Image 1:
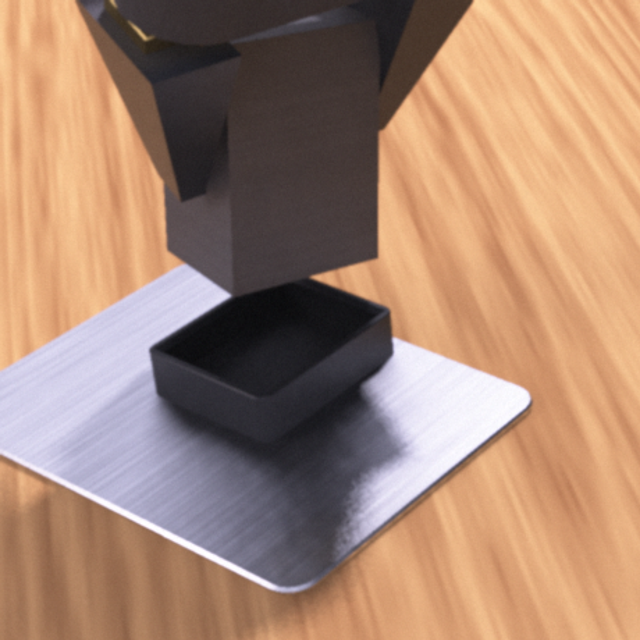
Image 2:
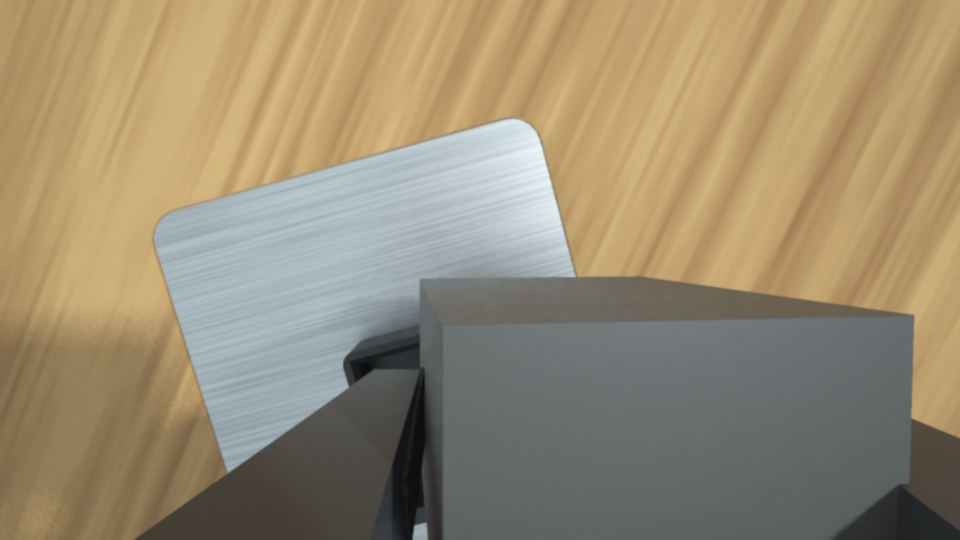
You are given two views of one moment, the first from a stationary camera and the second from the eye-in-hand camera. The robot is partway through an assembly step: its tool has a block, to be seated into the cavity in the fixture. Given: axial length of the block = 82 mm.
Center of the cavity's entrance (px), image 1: (271, 329)
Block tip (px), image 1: (272, 254)
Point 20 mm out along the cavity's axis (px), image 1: (264, 276)
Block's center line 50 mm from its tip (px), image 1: (269, 111)
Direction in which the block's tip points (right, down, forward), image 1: [-0.06, 0.89, 0.44]
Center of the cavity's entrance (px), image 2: (477, 415)
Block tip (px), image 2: (531, 364)
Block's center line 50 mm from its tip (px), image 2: (596, 425)
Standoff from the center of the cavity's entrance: 15.0 mm
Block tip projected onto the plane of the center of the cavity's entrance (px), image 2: (527, 351)
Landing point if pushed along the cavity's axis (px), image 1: (277, 293)
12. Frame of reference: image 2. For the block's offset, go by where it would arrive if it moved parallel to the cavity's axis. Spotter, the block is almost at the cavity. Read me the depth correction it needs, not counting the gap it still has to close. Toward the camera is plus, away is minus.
-15.9 mm
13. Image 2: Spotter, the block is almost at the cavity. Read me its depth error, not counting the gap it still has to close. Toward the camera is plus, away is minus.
+15.9 mm
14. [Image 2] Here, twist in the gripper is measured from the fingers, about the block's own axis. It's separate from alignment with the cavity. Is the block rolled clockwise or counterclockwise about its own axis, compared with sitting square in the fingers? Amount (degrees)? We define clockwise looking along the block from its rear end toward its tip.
0°
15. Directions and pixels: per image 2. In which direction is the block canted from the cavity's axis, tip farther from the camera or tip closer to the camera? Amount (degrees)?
Farther, 1°
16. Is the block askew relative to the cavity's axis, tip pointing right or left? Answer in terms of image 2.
Left
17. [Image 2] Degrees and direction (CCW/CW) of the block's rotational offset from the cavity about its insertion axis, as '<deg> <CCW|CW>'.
15 CW
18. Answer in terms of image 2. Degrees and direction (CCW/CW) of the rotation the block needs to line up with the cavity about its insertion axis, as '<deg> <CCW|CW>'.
15 CCW
